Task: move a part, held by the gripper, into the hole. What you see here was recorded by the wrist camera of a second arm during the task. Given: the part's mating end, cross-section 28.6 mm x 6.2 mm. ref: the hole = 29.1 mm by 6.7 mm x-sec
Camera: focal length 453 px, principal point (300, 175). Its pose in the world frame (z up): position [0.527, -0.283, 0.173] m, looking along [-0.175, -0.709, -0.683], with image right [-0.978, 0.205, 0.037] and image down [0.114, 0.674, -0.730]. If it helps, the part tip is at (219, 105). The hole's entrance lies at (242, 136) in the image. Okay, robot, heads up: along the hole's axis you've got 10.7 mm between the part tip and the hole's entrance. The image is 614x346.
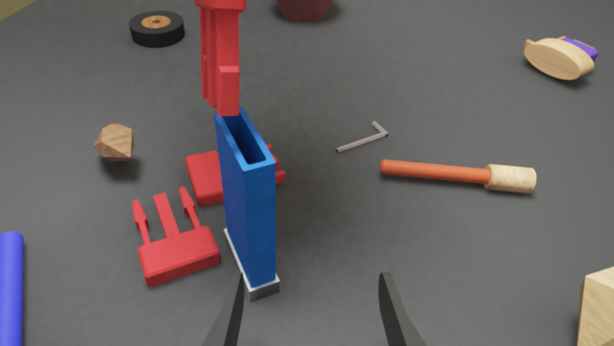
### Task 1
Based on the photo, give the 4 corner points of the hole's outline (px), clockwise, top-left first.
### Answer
(220, 114), (238, 110), (267, 160), (247, 165)

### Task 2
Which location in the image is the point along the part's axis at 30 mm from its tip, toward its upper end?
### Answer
(217, 7)

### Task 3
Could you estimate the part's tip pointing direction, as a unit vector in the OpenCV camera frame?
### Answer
[-0.05, 0.92, 0.38]

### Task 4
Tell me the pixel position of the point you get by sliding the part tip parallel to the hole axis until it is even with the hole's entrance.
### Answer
(222, 131)

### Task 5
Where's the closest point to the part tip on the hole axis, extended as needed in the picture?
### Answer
(241, 110)

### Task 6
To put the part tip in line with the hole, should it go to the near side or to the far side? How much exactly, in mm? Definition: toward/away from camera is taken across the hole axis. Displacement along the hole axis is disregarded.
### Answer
Near side, 3 mm

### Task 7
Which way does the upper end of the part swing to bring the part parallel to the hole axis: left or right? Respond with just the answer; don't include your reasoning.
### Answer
Left

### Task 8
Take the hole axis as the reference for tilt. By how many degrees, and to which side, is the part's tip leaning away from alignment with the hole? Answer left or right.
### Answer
4 degrees, left

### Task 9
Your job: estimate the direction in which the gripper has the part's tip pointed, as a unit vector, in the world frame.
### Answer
[0.09, 0.34, -0.93]

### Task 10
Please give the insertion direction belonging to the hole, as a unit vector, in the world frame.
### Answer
[0.00, 0.00, -1.00]

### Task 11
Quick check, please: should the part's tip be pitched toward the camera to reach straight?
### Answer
No

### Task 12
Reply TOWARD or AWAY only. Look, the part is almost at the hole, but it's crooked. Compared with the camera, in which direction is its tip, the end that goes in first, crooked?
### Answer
TOWARD

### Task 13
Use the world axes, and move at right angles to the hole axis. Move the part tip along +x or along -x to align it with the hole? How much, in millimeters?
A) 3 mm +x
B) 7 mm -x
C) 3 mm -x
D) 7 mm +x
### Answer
B

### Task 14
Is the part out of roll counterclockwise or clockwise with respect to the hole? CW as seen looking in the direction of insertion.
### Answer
Clockwise
